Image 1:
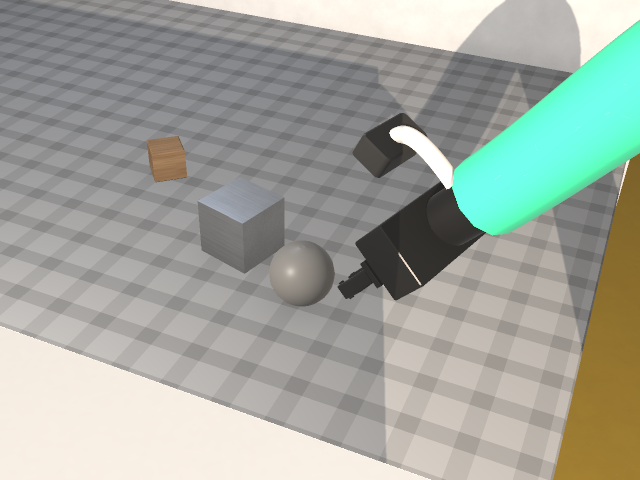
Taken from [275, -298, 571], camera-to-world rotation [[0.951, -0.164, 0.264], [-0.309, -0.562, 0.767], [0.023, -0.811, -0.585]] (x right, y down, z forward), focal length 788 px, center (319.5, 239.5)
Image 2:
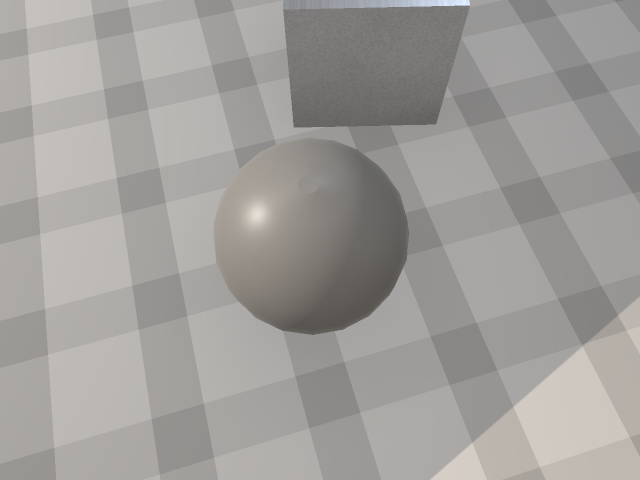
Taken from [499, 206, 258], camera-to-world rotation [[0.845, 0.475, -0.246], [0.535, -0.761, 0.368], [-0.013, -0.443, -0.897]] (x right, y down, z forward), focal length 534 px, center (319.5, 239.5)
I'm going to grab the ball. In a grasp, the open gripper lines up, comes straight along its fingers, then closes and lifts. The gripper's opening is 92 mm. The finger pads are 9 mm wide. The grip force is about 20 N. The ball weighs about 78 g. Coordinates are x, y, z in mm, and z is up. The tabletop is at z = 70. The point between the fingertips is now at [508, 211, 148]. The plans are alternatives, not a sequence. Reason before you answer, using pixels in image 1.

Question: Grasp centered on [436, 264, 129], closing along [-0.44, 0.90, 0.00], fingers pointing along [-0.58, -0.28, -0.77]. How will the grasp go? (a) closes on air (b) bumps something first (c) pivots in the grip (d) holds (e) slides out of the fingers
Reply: Open fingertips: [255, 235] and [321, 279]
Their height above the table: 59 mm
Way in: clear.
The fingers overlap it by 7 mm from their tips.
They meet a corner or a slope.
That's too steep for friction to hold.
Answer: e

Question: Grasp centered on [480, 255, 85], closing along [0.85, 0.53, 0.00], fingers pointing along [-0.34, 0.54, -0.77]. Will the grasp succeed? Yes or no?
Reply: Open fingertips: [301, 314] and [361, 268]
Their height above the table: 15 mm
Way in: clear.
The fingers overlap it by 12 mm from their tips.
They only catch its edge, so the first finger pushes it aside.
Answer: No
